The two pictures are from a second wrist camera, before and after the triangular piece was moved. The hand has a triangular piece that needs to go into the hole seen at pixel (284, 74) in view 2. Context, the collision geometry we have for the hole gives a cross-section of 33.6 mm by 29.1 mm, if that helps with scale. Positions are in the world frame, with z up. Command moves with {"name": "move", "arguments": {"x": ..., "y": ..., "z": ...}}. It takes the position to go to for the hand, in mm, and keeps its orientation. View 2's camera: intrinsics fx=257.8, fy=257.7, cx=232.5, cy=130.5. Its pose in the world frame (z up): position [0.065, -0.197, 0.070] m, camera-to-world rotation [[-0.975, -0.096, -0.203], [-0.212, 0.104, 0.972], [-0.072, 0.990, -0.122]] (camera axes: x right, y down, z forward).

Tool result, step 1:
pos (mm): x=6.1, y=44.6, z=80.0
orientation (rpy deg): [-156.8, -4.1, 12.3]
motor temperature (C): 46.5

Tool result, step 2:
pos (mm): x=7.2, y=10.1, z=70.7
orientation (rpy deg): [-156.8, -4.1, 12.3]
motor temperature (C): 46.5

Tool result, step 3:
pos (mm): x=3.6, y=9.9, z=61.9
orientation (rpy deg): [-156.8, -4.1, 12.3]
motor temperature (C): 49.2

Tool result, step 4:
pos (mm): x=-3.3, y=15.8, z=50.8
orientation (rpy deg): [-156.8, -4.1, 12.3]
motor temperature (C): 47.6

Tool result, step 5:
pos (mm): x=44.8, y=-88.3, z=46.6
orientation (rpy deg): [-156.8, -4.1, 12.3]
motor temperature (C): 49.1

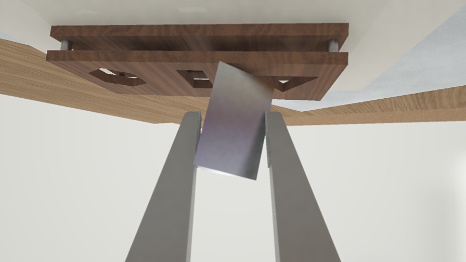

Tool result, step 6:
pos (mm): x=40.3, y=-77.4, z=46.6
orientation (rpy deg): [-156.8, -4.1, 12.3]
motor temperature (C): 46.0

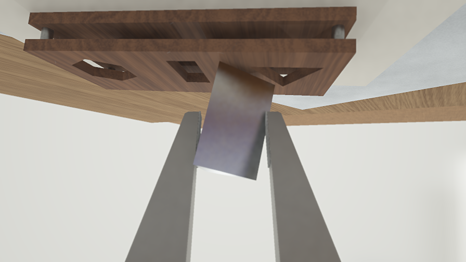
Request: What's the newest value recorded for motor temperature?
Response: 46.0 C

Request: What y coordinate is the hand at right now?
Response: -77.4
